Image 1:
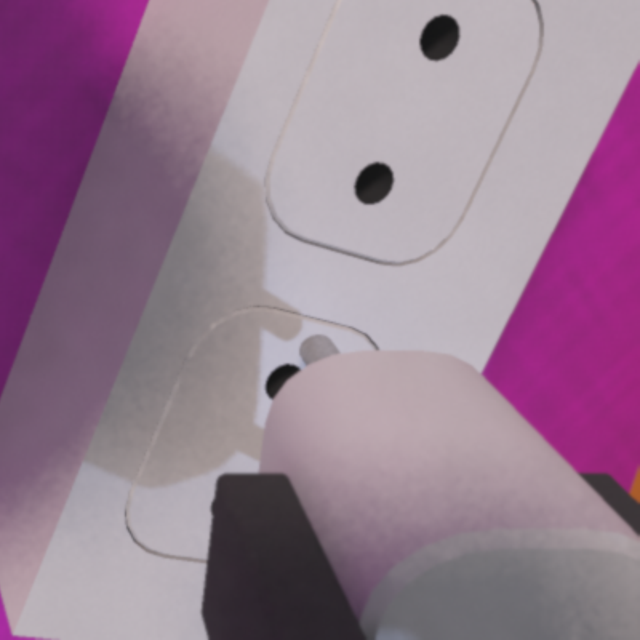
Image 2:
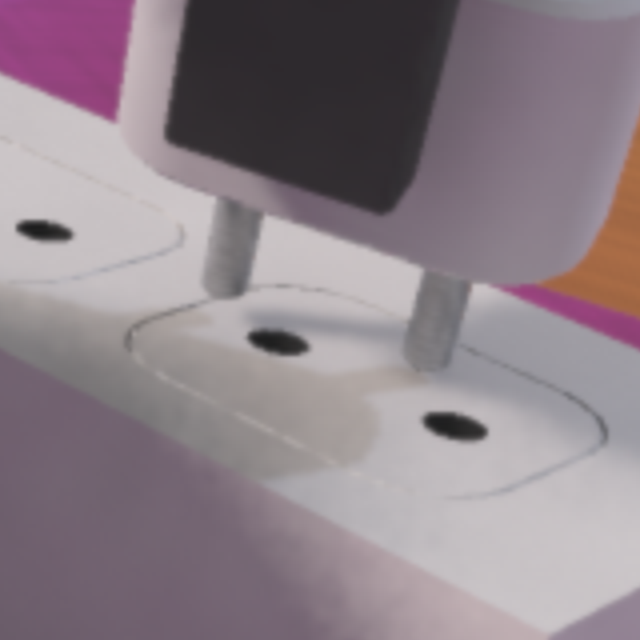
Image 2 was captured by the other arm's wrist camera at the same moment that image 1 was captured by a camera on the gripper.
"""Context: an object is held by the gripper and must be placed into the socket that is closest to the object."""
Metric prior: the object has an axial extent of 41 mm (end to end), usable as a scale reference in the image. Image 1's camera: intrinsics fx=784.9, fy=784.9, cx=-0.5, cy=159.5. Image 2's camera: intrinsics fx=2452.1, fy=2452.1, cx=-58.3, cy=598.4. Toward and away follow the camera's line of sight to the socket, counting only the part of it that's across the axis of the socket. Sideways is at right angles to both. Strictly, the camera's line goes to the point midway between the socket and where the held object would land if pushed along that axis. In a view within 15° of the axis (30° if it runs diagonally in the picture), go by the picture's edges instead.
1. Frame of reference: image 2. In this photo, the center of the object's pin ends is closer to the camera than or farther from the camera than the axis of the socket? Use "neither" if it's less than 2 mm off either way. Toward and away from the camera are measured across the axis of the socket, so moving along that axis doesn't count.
Farther
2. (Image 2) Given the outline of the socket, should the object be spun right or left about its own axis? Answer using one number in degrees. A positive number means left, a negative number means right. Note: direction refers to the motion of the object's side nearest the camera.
20
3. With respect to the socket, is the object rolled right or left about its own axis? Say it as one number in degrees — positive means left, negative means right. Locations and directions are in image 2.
-20
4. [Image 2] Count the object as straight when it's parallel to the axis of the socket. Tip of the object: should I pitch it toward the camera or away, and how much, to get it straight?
Toward, 13°
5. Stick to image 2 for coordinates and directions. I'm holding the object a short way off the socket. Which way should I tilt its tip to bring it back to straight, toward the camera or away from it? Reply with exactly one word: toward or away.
toward
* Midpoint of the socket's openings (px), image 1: [256, 444]
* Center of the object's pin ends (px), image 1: [305, 409]
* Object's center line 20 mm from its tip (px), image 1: [373, 528]
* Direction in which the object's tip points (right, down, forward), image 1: [0.00, -0.34, 0.94]
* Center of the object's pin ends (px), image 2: [323, 324]
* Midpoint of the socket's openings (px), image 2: [364, 383]
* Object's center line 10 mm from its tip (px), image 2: [345, 229]
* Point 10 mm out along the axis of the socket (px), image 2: [389, 275]
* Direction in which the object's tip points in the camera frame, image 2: [-0.08, 0.73, 0.68]
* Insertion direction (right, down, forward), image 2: [-0.12, 0.86, 0.50]
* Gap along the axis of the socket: 2.0 mm
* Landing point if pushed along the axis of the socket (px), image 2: [318, 344]
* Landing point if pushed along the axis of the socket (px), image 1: [296, 401]
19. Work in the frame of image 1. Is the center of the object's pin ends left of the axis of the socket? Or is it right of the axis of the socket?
Right
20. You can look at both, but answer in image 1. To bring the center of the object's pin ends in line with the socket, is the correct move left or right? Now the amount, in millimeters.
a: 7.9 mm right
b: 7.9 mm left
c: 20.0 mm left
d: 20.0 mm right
b
